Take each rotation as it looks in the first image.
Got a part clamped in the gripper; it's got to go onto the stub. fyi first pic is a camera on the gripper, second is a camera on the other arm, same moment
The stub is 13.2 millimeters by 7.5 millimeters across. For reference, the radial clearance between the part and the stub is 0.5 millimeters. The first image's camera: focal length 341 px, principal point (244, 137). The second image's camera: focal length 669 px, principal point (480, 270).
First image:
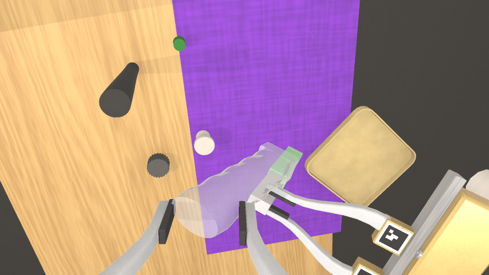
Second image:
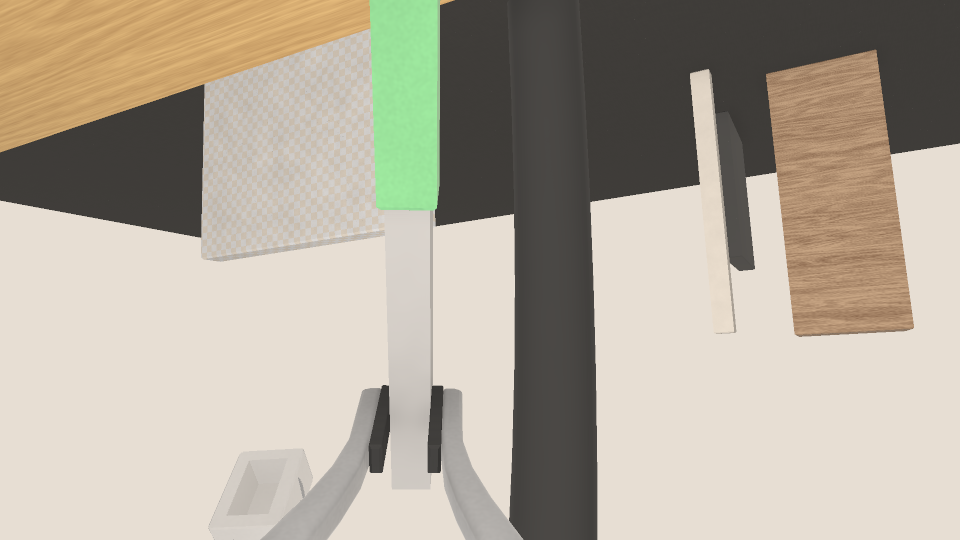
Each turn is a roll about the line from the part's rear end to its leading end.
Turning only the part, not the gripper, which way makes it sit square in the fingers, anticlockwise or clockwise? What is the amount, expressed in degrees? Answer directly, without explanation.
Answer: 17° anticlockwise
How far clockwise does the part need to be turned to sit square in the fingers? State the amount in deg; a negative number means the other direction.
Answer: -17
